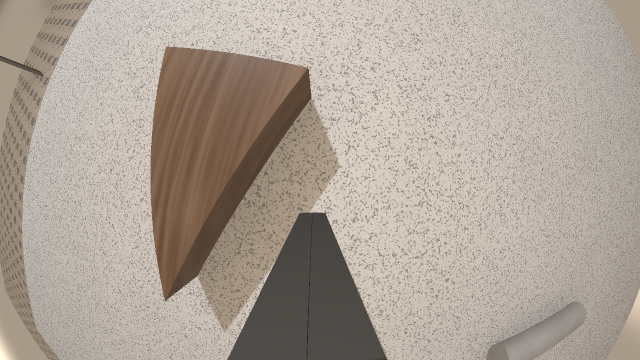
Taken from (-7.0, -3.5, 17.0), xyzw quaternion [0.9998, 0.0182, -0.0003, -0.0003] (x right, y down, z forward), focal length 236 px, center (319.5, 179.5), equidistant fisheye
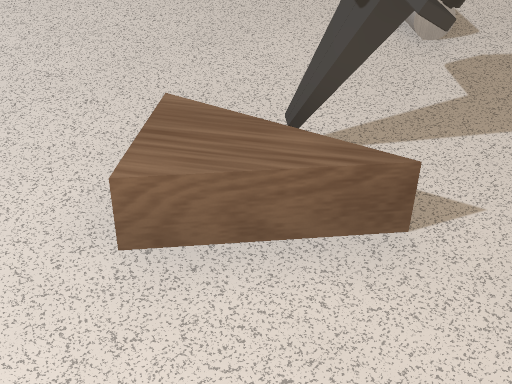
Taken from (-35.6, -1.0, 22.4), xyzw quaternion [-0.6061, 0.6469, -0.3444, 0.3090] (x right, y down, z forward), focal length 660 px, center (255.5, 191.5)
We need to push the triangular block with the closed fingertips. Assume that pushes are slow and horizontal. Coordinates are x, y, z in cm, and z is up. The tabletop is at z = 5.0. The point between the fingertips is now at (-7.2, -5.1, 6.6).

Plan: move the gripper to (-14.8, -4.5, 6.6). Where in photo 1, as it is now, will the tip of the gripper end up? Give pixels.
(167, 194)

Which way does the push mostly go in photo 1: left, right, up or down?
left

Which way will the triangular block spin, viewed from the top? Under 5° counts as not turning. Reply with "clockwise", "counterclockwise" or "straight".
clockwise
